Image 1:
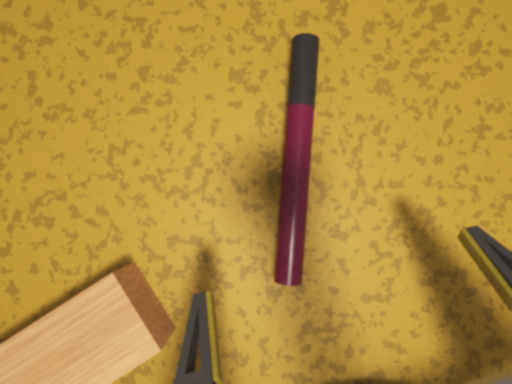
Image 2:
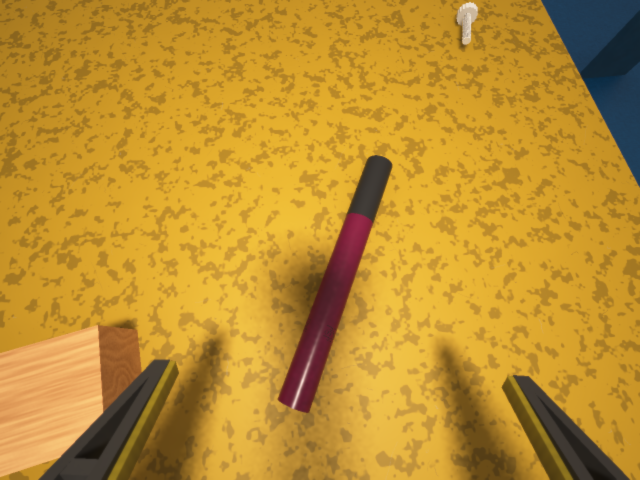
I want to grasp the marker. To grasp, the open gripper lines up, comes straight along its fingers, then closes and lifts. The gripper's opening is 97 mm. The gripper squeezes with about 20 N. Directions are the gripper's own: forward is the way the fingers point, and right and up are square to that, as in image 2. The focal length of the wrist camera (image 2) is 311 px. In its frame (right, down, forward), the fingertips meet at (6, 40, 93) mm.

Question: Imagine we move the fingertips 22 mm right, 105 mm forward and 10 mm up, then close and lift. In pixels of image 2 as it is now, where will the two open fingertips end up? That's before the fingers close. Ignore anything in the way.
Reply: (289, 201) and (459, 208)

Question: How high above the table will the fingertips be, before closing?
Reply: 10 mm

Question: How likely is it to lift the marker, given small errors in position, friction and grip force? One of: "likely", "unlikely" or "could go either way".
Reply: could go either way

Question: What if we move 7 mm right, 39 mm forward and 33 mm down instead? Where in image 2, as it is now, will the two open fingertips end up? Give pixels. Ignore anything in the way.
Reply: (242, 341) and (452, 350)

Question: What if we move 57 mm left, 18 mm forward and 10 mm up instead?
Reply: (23, 294) and (315, 306)

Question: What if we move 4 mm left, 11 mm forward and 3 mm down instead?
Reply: (182, 343) and (474, 356)

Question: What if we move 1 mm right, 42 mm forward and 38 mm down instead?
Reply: (232, 343) and (436, 352)
